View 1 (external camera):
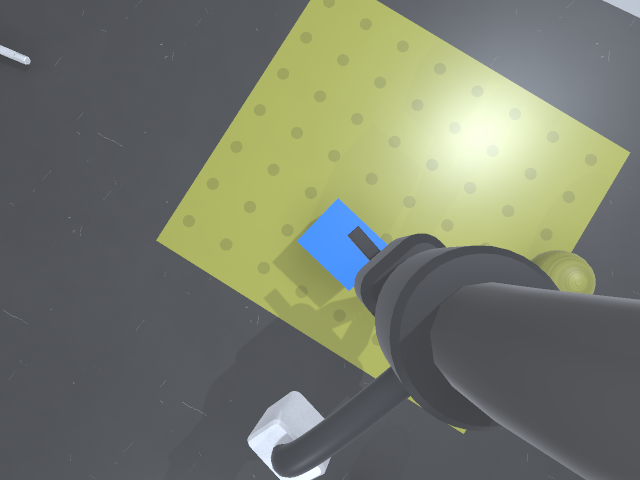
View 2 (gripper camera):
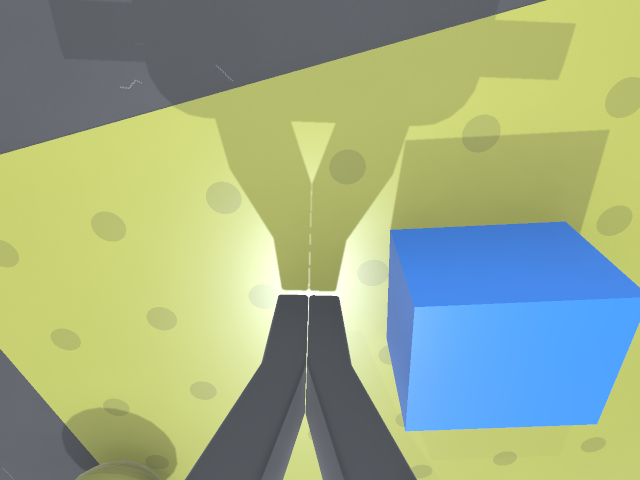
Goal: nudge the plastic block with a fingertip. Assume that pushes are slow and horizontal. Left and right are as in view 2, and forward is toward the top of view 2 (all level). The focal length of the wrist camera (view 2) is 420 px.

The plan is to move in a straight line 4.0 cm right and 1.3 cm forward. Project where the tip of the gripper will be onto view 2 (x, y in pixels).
(438, 289)

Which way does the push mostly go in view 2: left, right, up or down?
right

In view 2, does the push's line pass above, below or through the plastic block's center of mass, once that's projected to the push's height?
Above it

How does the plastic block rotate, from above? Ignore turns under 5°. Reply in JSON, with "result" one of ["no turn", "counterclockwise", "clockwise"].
{"result": "clockwise"}

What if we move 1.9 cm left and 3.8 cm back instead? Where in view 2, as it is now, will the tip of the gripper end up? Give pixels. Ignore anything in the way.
(256, 401)

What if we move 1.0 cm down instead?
(308, 301)
